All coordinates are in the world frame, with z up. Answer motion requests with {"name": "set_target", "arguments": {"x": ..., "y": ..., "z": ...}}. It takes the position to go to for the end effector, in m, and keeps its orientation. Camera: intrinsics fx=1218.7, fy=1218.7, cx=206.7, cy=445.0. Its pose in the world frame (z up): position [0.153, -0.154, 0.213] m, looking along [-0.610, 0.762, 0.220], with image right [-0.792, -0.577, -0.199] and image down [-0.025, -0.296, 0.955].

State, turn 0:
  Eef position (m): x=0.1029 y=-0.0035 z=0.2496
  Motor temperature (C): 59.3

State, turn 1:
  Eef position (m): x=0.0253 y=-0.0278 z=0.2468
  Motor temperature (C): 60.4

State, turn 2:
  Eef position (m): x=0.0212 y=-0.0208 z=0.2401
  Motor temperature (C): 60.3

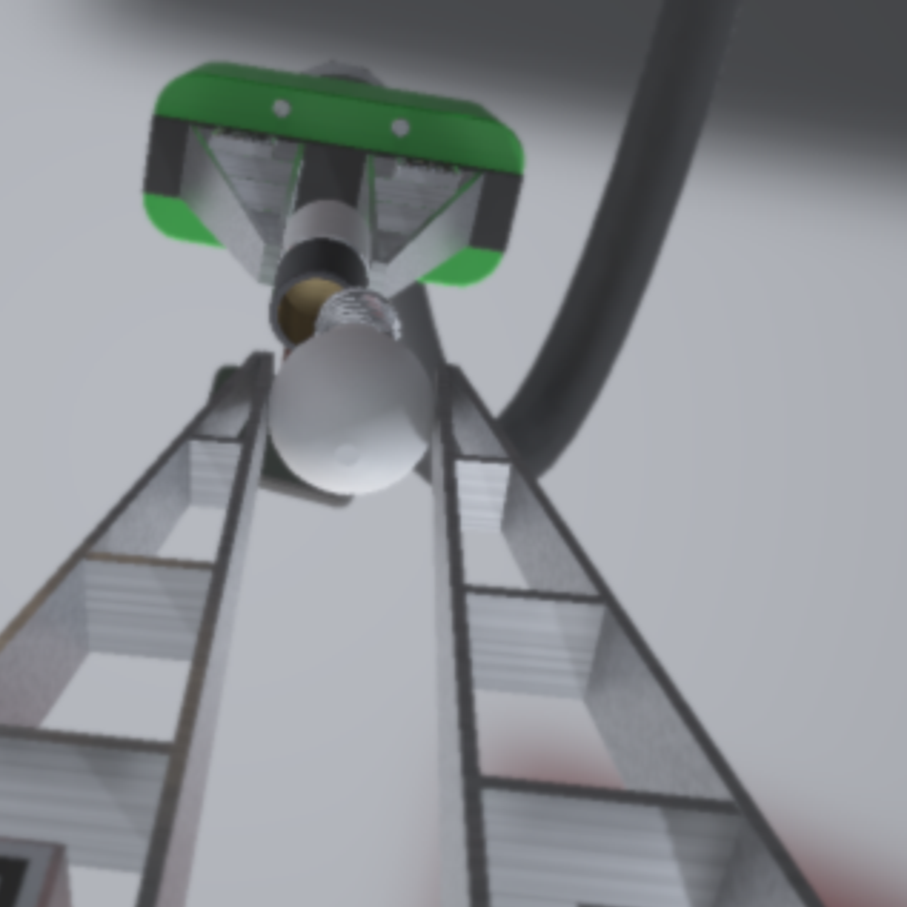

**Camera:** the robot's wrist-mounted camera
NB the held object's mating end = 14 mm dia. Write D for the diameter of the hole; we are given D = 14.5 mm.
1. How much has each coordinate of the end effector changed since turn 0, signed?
x=-0.0817 y=-0.0173 z=-0.0095
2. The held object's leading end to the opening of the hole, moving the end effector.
{"name": "set_target", "arguments": {"x": 0.0179, "y": -0.0069, "z": 0.2417}}
